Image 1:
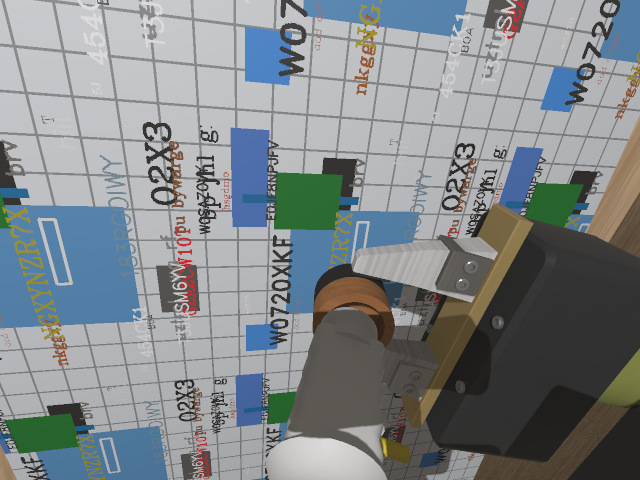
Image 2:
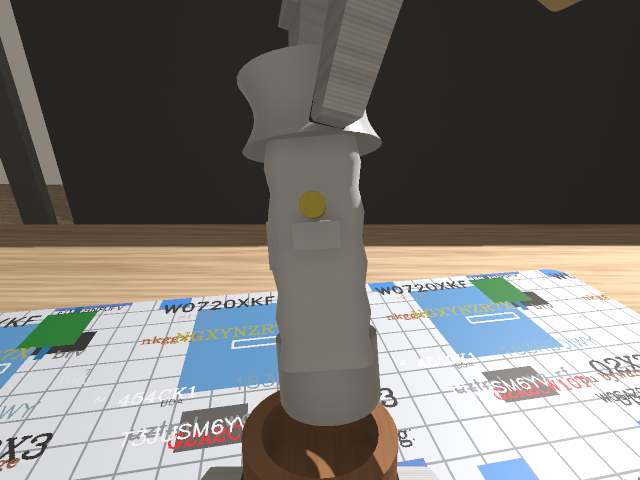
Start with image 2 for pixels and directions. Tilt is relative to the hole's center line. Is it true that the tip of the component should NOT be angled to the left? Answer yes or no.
no

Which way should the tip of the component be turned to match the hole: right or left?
Left

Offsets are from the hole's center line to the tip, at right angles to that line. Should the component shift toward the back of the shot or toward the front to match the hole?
Toward the front

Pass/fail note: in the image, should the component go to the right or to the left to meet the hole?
To the left

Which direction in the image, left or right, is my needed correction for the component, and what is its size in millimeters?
Left, 2.3 mm

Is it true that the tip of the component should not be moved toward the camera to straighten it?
Yes
